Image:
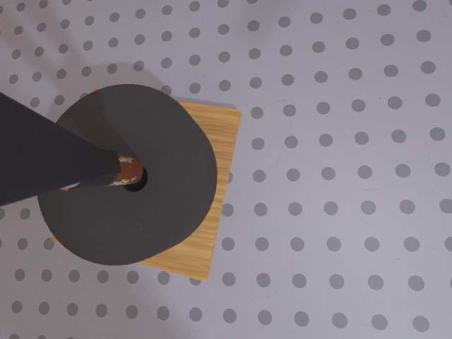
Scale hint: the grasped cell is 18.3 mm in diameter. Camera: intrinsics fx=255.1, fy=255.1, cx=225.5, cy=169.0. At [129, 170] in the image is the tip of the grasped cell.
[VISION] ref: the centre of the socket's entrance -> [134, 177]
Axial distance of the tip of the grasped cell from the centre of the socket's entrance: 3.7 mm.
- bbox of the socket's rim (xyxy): [121, 164, 146, 191]
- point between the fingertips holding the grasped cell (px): [85, 170]
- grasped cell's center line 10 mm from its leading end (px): [123, 170]
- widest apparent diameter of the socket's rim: 28 px
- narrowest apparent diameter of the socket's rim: 25 px
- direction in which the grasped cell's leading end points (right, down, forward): [0.03, 0.02, 1.00]
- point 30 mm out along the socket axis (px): [107, 172]
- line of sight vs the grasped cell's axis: 22.2°
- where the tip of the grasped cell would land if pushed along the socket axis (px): [132, 171]
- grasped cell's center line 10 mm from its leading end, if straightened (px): [121, 168]

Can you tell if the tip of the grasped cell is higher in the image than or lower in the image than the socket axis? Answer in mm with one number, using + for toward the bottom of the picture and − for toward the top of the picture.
-4.2

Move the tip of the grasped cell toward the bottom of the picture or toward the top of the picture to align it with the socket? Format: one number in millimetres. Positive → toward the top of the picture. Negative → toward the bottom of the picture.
-4.2

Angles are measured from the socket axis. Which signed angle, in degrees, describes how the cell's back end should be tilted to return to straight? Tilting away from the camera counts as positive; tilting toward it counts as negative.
+8.2°

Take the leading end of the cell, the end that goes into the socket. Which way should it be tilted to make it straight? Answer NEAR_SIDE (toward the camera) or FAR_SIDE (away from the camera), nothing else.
NEAR_SIDE

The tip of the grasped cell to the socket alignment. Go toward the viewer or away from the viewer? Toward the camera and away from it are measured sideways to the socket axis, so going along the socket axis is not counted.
toward
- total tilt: 9.7°
